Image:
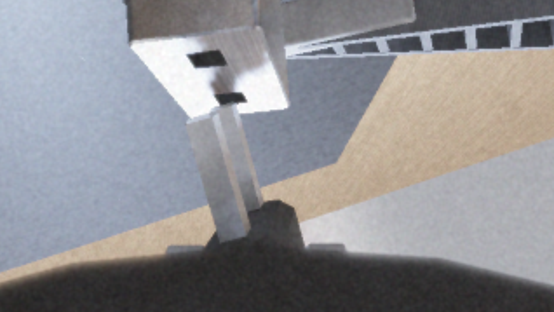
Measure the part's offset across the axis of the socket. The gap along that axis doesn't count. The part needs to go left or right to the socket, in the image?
Right
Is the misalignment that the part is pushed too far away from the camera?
No
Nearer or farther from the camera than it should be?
nearer
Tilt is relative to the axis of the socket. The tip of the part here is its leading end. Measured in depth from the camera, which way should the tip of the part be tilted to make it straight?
Away from the camera
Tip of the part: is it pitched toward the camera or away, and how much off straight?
Toward, 17°
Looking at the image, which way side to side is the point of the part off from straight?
Left
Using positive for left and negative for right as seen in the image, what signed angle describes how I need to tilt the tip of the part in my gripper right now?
-12°
